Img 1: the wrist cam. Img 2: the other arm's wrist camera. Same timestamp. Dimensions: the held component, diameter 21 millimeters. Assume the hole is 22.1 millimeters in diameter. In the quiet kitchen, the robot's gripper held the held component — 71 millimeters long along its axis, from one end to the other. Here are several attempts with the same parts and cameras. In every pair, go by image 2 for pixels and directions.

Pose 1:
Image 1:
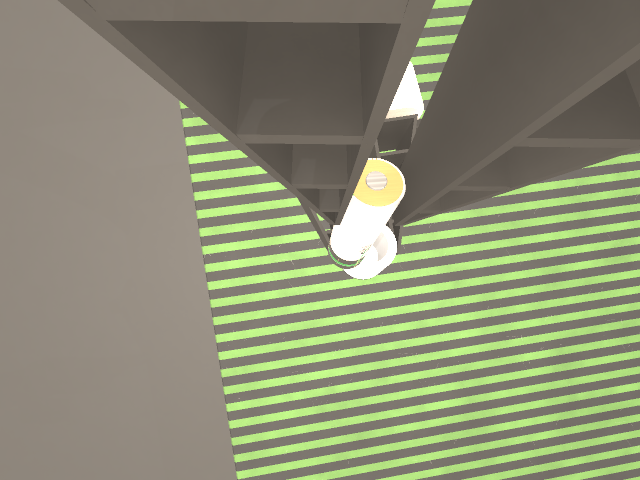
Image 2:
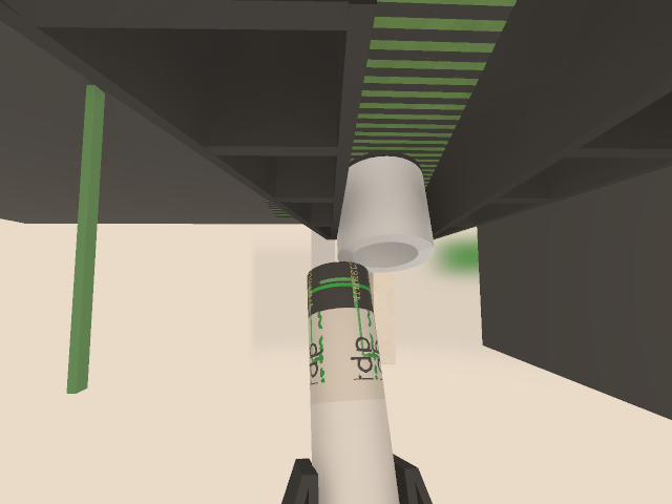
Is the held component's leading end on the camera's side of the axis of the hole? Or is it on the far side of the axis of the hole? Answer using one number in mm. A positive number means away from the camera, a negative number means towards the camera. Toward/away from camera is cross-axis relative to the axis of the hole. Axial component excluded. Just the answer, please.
1.1

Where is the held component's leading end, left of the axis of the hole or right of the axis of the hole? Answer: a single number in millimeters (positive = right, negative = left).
-16.3

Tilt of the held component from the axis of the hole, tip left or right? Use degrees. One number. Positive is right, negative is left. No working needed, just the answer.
-4
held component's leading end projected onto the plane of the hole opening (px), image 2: (337, 259)

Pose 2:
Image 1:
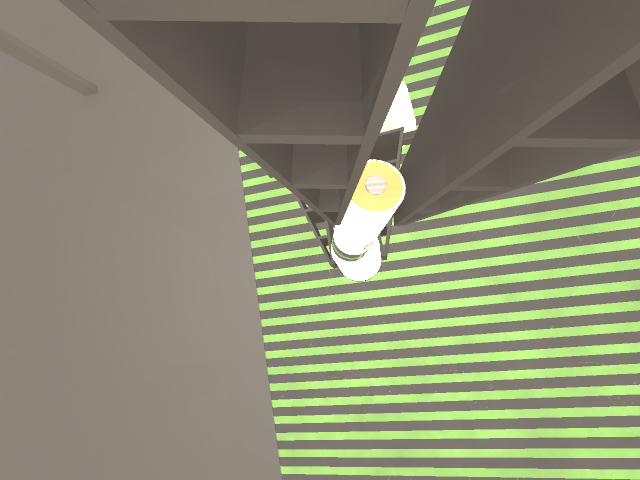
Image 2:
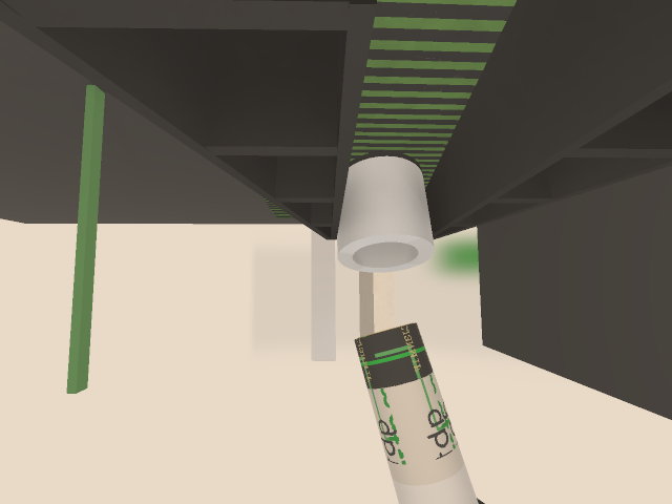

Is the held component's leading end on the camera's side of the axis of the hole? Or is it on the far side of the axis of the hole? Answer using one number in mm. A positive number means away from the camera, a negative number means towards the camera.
5.6

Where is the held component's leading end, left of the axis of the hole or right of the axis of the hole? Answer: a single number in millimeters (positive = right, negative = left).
-2.0

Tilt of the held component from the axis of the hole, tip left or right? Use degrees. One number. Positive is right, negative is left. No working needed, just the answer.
-13
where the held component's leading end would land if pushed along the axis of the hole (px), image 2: (379, 262)
